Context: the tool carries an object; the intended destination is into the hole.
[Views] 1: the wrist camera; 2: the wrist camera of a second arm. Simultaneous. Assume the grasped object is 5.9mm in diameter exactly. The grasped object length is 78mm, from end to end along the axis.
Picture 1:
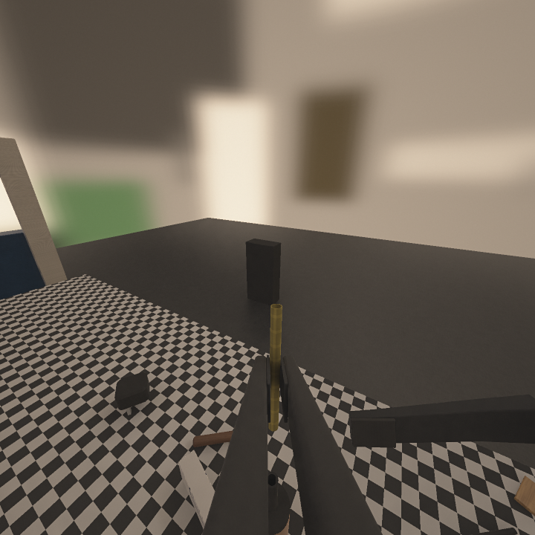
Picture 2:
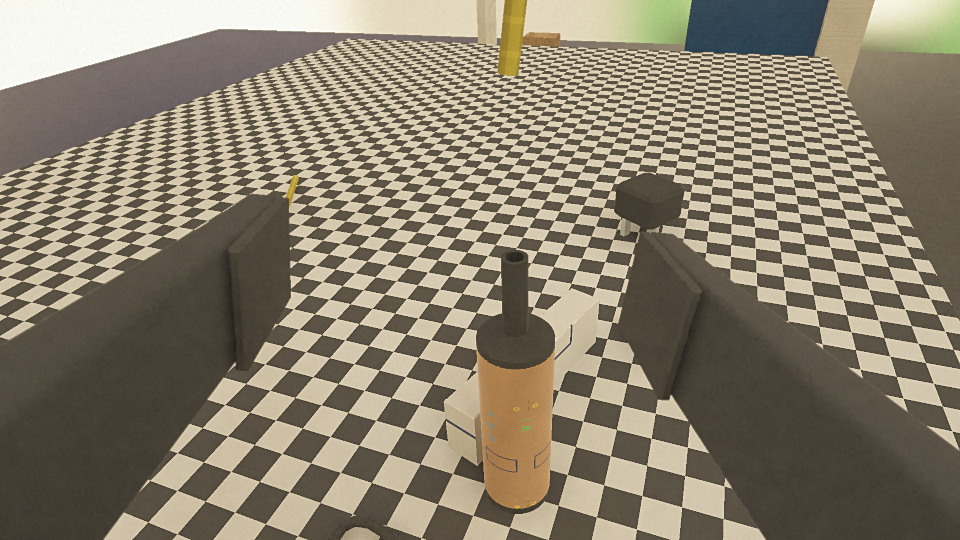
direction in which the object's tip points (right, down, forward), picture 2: [-0.09, 0.84, 0.53]
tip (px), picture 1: (273,426)
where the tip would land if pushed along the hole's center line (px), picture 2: (510,257)
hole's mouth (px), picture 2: (514,256)
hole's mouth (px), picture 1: (271,479)
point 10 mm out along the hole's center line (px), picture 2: (514,230)
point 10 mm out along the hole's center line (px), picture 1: (272,471)
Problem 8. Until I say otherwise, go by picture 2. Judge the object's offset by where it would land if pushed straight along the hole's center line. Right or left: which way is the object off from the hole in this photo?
It's off to the left.
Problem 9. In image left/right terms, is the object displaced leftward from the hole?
Yes
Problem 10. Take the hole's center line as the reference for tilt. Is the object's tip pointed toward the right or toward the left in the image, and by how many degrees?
Toward the left, 7°
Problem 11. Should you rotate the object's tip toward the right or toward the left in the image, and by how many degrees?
Toward the right, 7°
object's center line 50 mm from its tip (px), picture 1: (275,354)
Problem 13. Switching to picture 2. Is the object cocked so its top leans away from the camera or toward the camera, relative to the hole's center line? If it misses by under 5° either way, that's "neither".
neither
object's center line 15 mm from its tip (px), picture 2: (514,14)
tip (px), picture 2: (507,73)
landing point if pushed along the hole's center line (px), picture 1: (271,482)
